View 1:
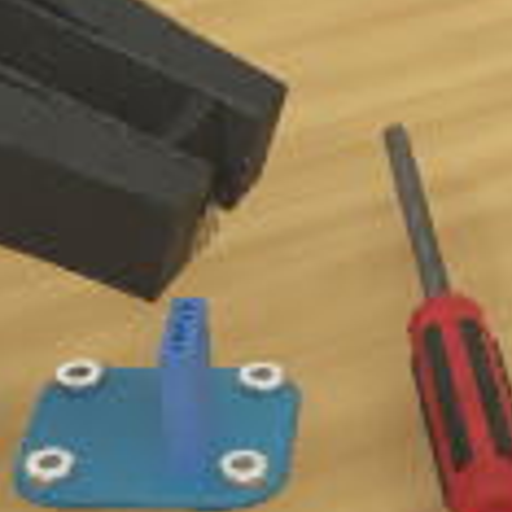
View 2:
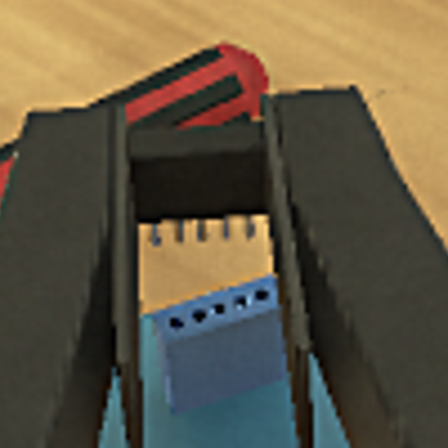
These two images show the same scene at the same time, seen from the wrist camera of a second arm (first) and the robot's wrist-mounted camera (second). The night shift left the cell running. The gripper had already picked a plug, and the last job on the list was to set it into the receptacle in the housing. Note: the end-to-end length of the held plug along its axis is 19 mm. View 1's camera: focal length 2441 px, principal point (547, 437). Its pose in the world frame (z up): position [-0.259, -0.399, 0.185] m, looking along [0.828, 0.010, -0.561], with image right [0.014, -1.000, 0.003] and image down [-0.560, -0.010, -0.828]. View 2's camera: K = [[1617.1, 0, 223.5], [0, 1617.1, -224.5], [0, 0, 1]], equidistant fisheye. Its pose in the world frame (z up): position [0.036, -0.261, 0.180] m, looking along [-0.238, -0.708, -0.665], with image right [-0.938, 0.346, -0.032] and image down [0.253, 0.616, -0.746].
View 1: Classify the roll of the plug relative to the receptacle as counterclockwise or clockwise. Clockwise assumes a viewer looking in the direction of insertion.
Clockwise
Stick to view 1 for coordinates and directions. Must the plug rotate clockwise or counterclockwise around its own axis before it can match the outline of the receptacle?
Counterclockwise
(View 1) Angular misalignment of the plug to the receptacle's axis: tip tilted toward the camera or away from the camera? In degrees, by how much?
0 degrees
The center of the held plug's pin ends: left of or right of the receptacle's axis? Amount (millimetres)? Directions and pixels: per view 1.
3.0 mm right
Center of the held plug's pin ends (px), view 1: (199, 252)
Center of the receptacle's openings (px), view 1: (182, 326)
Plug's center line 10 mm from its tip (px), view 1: (193, 182)
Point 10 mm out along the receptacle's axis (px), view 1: (175, 259)
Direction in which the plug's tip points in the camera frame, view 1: [0.00, 0.82, 0.57]
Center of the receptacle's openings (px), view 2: (219, 308)
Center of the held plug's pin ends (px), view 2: (202, 238)
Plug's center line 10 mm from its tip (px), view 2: (199, 187)
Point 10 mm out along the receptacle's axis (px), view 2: (216, 263)
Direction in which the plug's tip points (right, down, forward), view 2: [0.02, 0.75, 0.66]
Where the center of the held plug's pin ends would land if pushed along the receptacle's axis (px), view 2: (206, 288)
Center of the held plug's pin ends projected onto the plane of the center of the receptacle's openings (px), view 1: (205, 325)
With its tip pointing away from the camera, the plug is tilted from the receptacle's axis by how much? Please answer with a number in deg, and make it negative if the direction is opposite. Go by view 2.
0
